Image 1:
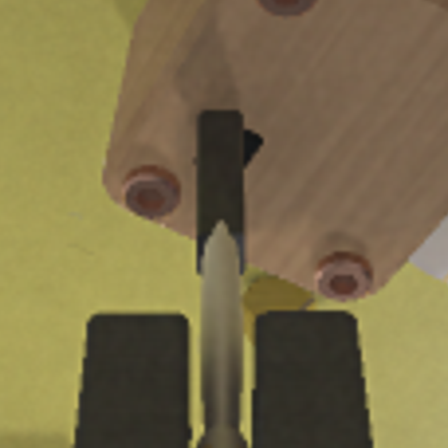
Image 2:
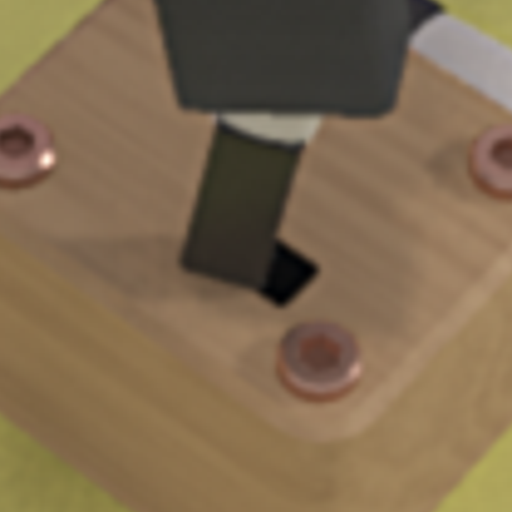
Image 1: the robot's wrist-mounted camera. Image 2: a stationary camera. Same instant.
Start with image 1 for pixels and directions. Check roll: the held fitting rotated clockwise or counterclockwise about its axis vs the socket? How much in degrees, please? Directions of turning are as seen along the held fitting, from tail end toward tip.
counterclockwise, 26.9 deg
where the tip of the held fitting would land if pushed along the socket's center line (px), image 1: (220, 127)
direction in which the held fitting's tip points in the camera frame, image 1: [0.02, -0.86, 0.51]
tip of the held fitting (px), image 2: (224, 259)
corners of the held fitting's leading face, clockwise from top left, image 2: (188, 225), (272, 248), (261, 294), (175, 270)
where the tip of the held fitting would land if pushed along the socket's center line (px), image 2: (224, 265)
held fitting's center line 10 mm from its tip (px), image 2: (248, 172)
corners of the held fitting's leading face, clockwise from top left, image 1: (197, 109), (243, 108), (242, 154), (198, 154)
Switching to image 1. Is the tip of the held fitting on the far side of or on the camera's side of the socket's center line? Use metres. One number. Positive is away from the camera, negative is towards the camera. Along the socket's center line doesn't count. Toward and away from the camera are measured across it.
-0.003
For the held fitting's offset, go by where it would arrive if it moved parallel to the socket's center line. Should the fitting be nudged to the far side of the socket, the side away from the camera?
Yes
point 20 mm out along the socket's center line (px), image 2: (277, 98)
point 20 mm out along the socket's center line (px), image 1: (209, 288)
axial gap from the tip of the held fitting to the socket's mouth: 0.001 m
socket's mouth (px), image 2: (266, 264)
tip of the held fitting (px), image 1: (220, 132)
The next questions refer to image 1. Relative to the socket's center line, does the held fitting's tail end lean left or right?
right
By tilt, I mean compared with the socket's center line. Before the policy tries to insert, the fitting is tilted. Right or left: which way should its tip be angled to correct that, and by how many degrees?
Right, 6.3 degrees
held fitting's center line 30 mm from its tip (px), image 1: (221, 377)
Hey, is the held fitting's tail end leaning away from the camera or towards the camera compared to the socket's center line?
away
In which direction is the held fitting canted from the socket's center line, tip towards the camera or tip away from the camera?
towards
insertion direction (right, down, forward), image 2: [0.01, 0.65, 0.76]
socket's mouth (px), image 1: (228, 151)
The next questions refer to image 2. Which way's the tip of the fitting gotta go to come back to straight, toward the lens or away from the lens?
Away
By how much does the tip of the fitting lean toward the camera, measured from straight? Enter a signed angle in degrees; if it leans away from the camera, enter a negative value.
4.4°
